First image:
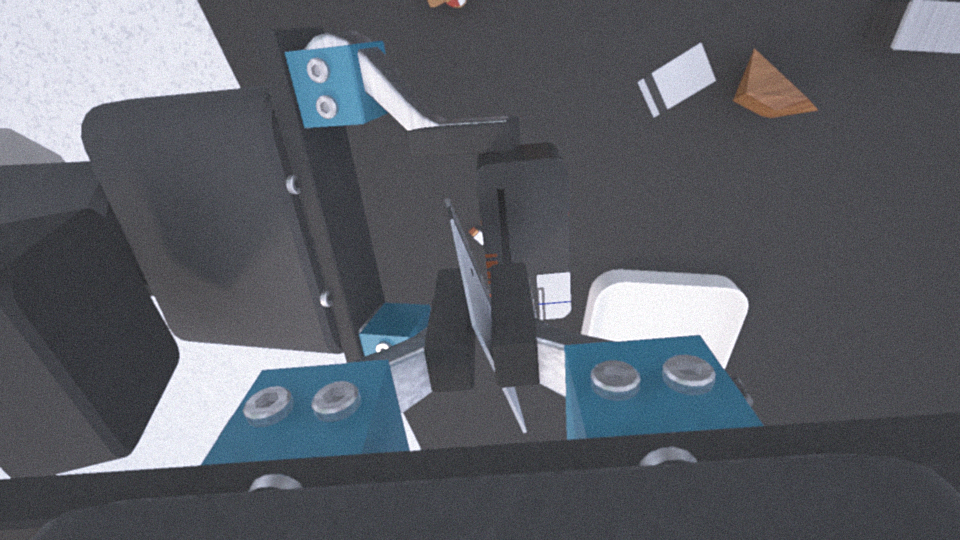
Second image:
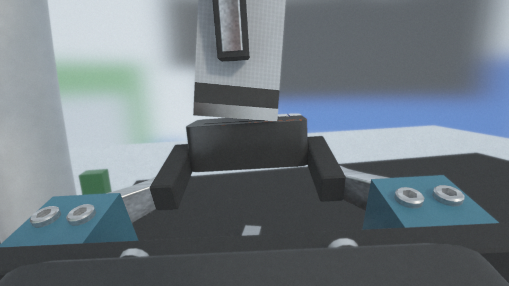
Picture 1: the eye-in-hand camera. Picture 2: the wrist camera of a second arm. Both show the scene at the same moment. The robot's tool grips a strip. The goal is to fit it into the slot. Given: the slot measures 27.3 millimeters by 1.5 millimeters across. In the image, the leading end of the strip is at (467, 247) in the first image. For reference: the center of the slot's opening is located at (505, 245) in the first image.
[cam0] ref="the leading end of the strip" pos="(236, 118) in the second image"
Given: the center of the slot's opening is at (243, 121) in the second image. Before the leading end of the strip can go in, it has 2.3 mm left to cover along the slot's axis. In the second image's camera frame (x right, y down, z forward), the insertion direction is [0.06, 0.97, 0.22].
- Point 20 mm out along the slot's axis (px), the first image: (509, 285)
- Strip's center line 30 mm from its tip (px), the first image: (488, 329)
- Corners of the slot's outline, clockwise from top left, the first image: (497, 190), (503, 189), (512, 294), (506, 294)
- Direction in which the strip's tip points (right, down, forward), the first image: [-0.15, -0.54, 0.83]
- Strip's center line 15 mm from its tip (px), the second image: (239, 70)
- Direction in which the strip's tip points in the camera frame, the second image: [-0.06, 0.99, 0.08]
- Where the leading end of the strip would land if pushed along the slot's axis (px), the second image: (237, 125)
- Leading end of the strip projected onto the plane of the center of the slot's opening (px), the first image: (468, 243)
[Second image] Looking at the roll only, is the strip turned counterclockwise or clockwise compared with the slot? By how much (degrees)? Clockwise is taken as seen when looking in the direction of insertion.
Counterclockwise, 14 degrees
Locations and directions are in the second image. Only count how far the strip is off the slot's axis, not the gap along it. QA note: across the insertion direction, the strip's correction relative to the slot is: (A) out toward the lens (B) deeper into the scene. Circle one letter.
B
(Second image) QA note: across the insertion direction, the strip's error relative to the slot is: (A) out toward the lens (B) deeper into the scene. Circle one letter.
A
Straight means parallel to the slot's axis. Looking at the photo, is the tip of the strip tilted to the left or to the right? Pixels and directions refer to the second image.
To the left.
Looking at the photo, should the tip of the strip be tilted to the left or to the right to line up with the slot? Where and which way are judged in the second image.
To the right.
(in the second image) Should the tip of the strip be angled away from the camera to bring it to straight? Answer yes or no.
yes
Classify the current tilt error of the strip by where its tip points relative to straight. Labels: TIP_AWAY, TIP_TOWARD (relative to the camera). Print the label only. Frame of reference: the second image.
TIP_TOWARD
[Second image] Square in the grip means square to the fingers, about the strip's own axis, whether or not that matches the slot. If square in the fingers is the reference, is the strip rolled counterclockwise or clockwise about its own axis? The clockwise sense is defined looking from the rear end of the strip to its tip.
Counterclockwise
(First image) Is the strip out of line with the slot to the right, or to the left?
left
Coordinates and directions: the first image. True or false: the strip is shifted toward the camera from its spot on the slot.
True
